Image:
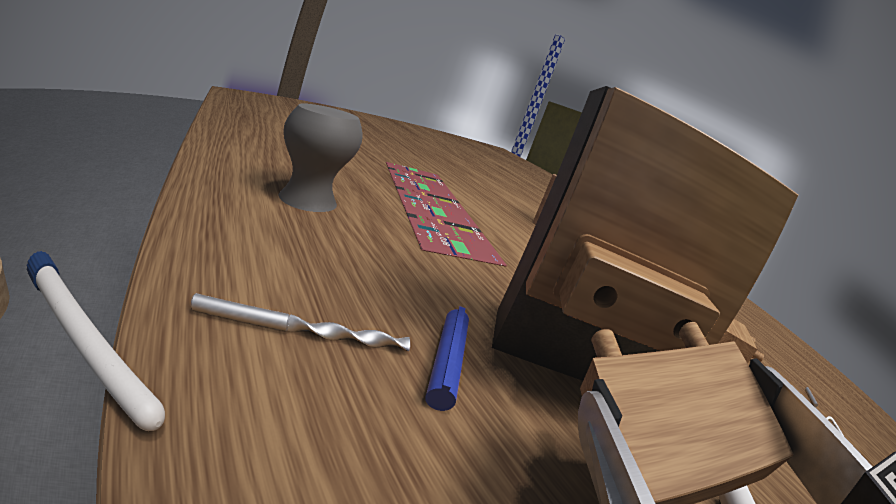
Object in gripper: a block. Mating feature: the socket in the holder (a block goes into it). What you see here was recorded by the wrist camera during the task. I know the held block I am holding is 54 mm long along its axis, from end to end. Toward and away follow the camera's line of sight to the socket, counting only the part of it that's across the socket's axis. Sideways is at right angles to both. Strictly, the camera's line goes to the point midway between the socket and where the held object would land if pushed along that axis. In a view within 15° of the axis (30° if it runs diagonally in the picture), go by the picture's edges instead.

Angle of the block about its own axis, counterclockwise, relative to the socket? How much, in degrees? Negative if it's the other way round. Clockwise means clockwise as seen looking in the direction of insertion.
17
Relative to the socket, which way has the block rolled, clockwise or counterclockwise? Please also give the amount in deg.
counterclockwise, 17 deg
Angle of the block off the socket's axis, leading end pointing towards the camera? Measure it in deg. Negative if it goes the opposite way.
20
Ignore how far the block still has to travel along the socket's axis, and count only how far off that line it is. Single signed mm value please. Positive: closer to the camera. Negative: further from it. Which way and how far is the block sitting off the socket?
-1.9
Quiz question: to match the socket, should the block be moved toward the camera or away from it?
Toward it
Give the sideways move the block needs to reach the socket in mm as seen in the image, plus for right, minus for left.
+2.5 mm
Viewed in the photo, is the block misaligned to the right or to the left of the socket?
Left
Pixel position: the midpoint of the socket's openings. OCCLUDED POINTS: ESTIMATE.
(646, 313)
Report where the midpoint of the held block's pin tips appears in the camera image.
(647, 332)
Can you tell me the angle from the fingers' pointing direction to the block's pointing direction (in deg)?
17 deg
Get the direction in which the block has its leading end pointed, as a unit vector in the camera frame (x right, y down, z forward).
[-0.02, -0.60, 0.80]
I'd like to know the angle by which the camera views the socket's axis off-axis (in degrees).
33 deg
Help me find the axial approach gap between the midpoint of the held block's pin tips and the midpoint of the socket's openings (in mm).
6.4 mm
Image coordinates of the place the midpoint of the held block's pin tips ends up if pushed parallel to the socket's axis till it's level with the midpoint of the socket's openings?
(642, 321)
